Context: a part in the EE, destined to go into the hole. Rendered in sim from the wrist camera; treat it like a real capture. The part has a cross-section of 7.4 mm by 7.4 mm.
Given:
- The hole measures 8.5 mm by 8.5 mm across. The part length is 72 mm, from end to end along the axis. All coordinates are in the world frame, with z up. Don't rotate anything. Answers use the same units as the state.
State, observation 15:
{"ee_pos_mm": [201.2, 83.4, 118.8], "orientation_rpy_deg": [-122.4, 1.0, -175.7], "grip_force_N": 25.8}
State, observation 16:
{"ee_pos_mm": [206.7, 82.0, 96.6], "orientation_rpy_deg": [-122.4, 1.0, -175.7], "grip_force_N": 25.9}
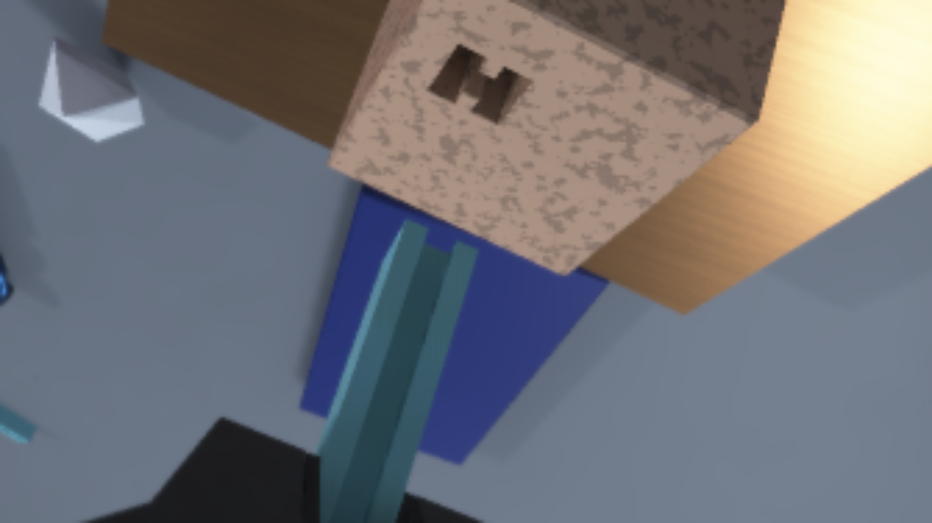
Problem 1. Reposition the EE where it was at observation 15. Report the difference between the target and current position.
[-5.5, 1.4, 22.2]

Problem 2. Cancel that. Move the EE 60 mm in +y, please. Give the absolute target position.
[206.7, 142.0, 96.6]

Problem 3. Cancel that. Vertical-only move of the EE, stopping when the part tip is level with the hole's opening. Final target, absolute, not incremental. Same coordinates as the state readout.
[206.7, 82.0, 75.5]
